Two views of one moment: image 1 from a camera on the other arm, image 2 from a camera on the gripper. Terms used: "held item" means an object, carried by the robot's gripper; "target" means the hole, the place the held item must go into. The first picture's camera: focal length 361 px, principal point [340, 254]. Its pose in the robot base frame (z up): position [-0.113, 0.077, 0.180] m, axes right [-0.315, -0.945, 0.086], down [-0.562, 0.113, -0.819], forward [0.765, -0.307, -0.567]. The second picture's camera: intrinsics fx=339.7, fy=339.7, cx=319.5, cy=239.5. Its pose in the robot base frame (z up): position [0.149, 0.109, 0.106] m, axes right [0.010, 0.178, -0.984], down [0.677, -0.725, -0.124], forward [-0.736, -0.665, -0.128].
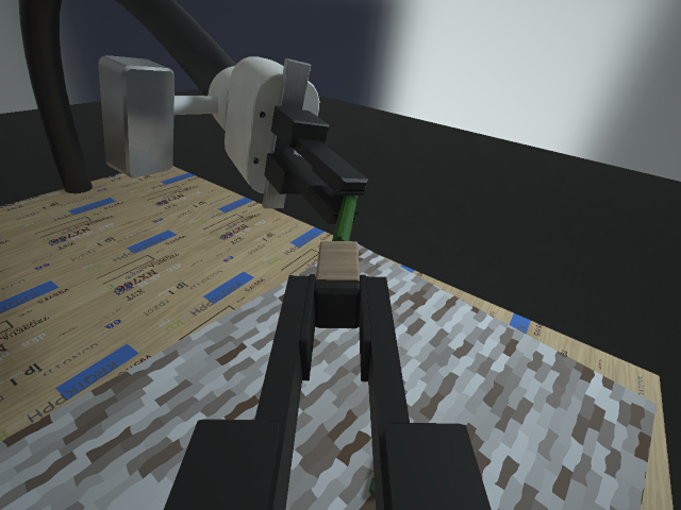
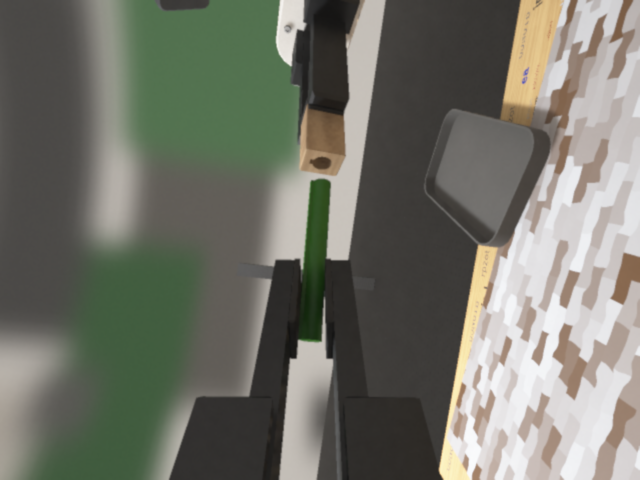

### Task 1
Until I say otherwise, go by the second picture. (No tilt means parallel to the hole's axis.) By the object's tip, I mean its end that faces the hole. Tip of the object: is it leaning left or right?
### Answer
Right.

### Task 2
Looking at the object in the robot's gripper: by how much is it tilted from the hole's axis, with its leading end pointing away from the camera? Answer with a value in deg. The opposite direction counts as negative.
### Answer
-5

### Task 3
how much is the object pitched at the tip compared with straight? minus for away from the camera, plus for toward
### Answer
+5°

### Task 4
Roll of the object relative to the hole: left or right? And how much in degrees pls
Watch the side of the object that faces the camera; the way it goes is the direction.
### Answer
right, 1°

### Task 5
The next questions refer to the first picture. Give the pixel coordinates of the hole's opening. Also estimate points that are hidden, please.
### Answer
[338, 259]

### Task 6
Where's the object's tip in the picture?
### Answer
[339, 246]

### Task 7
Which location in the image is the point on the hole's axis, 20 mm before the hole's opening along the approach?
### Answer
[339, 237]

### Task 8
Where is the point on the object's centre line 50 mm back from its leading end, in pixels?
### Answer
[349, 200]

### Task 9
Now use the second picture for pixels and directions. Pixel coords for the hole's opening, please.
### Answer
[322, 163]

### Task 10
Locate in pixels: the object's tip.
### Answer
[322, 183]

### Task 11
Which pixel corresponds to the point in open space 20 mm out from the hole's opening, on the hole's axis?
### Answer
[322, 198]

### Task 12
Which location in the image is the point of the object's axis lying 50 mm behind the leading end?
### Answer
[314, 291]

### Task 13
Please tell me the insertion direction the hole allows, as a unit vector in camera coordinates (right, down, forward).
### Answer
[0.00, -0.89, 0.46]

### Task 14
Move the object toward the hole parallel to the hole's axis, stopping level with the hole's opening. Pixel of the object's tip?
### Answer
[322, 163]

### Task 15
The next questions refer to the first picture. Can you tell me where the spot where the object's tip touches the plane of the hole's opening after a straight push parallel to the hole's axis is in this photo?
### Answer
[338, 259]

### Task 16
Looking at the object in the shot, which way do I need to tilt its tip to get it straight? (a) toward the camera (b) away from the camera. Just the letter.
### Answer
a

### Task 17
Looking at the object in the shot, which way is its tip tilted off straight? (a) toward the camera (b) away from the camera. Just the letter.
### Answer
b
